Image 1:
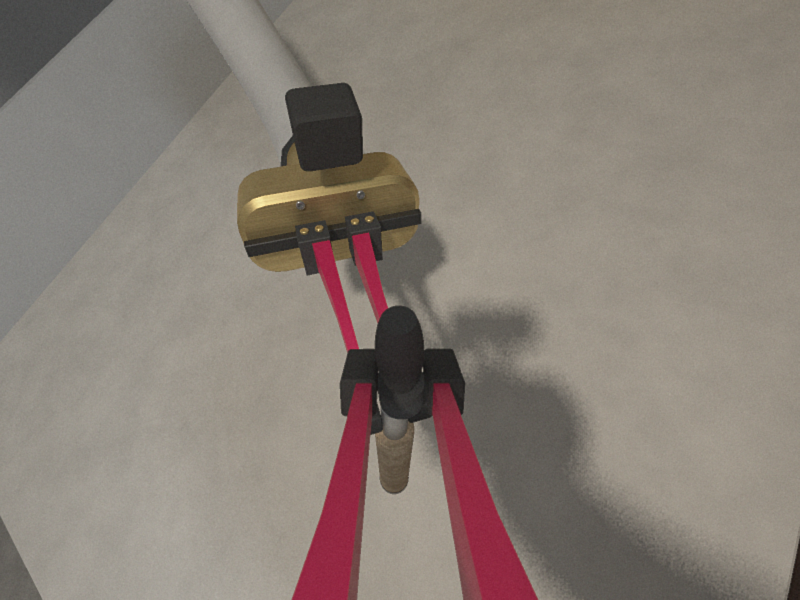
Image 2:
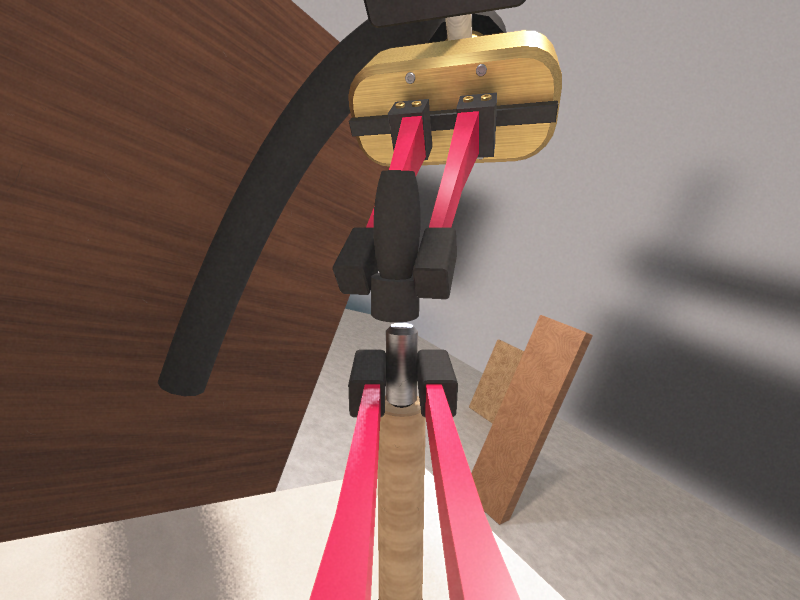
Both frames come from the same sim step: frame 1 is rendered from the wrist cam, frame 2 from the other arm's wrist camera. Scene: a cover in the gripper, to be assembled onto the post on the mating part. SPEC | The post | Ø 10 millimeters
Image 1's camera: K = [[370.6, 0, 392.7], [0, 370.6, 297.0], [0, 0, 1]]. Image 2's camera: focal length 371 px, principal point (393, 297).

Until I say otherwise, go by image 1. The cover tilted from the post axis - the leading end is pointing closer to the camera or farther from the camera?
closer
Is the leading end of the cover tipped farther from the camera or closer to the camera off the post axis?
closer
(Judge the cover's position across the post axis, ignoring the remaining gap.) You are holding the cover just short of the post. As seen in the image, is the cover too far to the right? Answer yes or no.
Yes
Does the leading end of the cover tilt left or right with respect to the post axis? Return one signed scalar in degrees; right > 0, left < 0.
+2
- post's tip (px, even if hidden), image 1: (394, 402)
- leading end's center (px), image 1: (401, 398)
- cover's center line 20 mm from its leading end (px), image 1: (400, 366)
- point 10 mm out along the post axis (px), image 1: (394, 389)
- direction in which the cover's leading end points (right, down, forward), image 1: [0.03, 0.67, 0.75]
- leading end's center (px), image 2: (395, 315)
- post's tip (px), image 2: (401, 325)
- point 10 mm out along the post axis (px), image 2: (401, 294)
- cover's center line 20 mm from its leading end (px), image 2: (396, 250)
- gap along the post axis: 3.2 mm
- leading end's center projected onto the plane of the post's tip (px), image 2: (395, 325)
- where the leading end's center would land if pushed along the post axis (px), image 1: (401, 402)
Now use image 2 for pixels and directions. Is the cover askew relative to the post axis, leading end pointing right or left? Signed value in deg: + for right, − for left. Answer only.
-1
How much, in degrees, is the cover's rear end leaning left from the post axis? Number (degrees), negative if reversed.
-1
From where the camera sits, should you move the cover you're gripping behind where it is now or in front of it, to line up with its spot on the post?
In front
